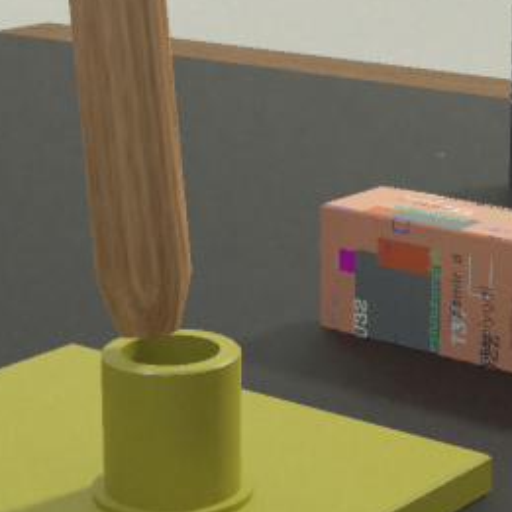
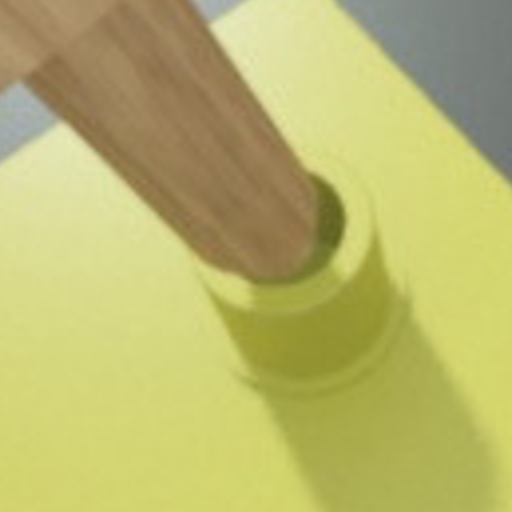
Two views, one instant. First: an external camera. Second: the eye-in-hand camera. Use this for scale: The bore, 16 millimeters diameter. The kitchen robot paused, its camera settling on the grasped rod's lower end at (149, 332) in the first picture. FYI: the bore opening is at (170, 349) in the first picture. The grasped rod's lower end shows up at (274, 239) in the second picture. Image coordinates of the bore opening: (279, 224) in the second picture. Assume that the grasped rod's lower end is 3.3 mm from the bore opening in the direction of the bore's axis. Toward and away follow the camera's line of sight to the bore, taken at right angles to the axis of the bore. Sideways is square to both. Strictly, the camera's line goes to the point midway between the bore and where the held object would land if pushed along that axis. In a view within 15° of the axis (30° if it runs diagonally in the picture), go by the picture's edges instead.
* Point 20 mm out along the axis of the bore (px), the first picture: (168, 230)
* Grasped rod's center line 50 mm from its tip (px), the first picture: (119, 21)
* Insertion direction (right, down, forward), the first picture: [0.00, 0.98, 0.22]
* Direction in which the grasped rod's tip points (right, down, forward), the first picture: [0.08, 0.99, 0.10]
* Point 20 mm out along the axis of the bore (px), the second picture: (249, 143)
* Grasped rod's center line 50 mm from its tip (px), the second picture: (92, 18)
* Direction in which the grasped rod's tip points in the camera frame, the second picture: [0.12, 0.39, 0.91]
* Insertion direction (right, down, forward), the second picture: [-0.01, 0.44, 0.90]
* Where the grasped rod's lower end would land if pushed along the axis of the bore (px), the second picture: (279, 251)
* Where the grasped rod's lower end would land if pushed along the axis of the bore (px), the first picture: (149, 351)
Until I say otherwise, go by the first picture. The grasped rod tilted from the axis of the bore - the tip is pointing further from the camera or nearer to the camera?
Nearer
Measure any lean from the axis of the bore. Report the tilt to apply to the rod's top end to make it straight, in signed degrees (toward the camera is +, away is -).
+7°
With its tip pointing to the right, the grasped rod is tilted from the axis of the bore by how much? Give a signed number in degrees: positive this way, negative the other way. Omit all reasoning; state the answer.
4
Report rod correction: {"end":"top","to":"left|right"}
{"end":"top","to":"right"}
